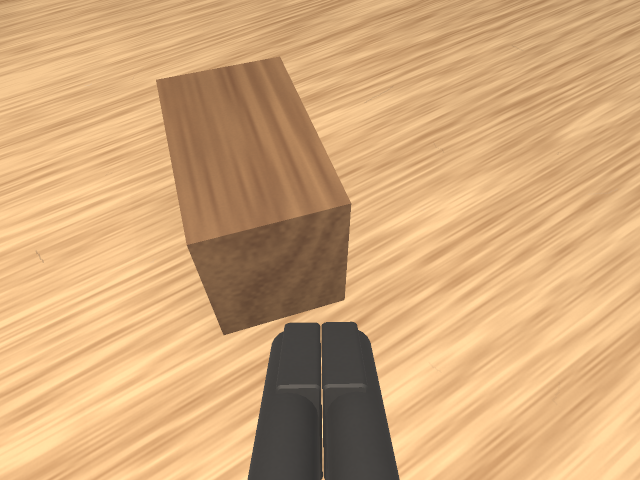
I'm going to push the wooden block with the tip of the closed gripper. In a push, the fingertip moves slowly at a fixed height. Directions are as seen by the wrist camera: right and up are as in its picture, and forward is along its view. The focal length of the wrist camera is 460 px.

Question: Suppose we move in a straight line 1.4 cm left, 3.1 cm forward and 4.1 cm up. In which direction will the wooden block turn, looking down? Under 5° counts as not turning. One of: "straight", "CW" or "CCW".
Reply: straight

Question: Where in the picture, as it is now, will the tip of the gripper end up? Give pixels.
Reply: (279, 214)

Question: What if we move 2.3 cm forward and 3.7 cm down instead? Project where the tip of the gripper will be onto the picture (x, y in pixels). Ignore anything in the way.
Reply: (321, 460)

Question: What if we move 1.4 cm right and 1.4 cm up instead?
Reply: (373, 310)
